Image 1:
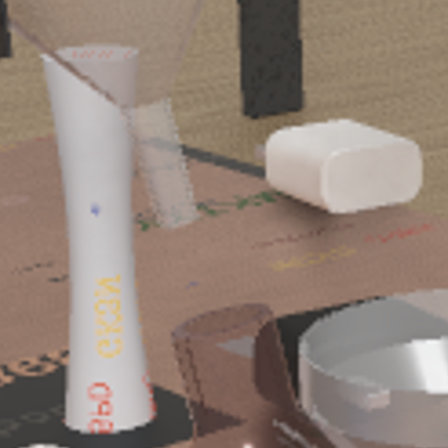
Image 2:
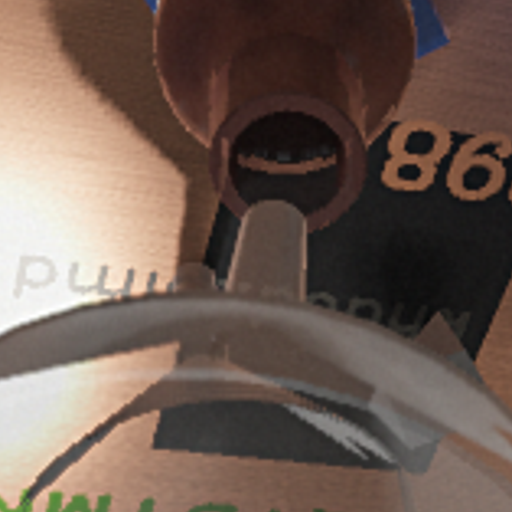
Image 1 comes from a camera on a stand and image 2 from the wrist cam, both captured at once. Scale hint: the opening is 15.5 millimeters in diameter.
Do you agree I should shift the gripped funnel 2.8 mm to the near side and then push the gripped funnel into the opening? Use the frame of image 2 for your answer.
Not yet. That move goes the wrong way. Swing the gripped funnel's rear end 4° right, pivoting on its tip. Shift the gripped funnel 2.8 mm to the far side. Then slide it straight in.
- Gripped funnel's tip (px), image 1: (179, 221)
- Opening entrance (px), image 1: (221, 320)
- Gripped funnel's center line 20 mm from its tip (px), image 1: (151, 129)
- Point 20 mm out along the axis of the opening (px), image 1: (198, 227)
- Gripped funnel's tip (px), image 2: (274, 228)
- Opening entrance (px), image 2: (288, 165)
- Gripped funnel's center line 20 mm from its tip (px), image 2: (261, 322)
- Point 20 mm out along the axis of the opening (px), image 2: (289, 241)
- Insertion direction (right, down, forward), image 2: [-0.08, -0.54, 0.84]
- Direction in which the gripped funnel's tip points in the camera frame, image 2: [-0.01, -0.55, 0.83]
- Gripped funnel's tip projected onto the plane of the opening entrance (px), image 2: (273, 145)
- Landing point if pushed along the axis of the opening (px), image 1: (205, 323)
